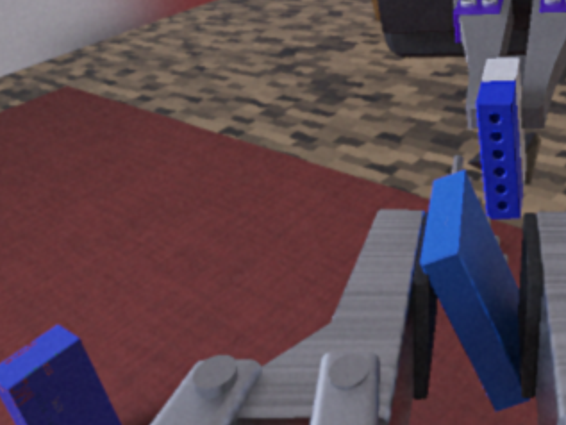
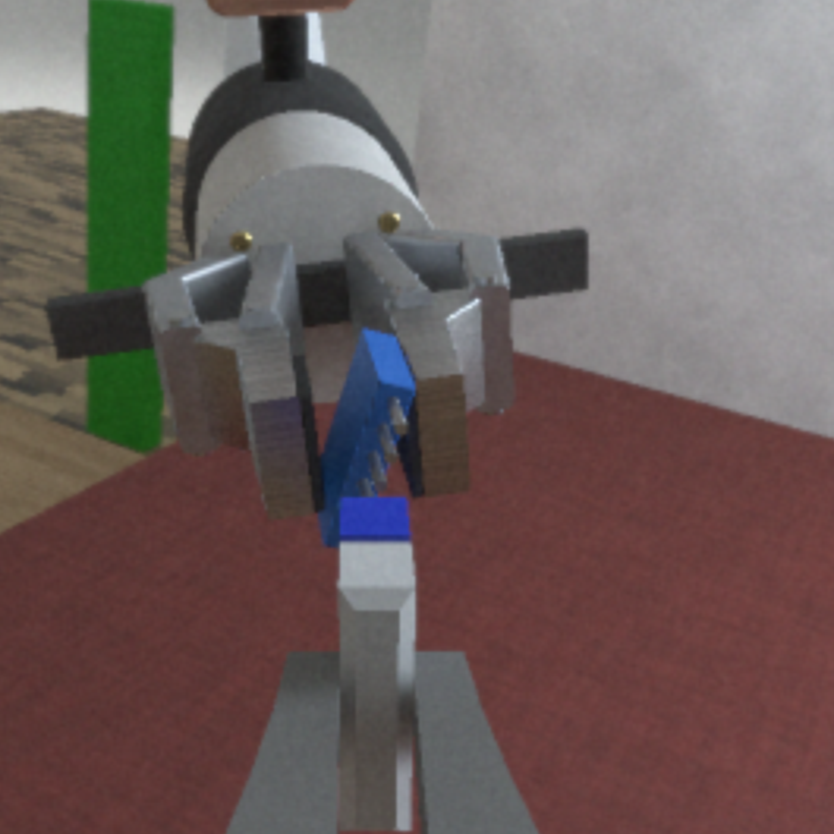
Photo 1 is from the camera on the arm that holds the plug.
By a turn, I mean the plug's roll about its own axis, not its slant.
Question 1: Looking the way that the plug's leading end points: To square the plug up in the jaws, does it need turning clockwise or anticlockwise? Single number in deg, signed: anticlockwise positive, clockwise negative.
-23
